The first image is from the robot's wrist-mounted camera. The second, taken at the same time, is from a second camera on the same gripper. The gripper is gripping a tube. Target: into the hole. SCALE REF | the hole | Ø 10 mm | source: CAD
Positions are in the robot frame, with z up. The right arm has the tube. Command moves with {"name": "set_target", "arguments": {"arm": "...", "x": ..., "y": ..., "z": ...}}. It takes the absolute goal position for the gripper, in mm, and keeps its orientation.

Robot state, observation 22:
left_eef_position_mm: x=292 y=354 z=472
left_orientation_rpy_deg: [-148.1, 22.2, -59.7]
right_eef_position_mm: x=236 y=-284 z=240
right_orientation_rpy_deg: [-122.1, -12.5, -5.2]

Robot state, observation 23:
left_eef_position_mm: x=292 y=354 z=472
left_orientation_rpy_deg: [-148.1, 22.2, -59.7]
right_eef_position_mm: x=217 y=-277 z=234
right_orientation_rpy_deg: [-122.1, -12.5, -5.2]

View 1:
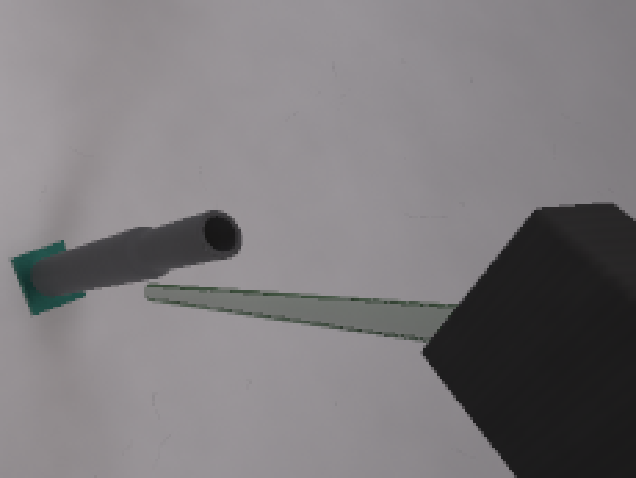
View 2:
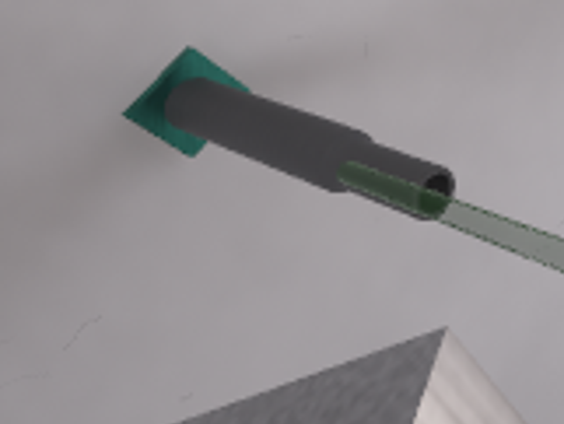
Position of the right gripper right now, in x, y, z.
x=217 y=-277 z=234

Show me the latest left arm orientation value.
[-148.1, 22.2, -59.7]

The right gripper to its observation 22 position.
{"name": "set_target", "arguments": {"arm": "right", "x": 236, "y": -284, "z": 240}}
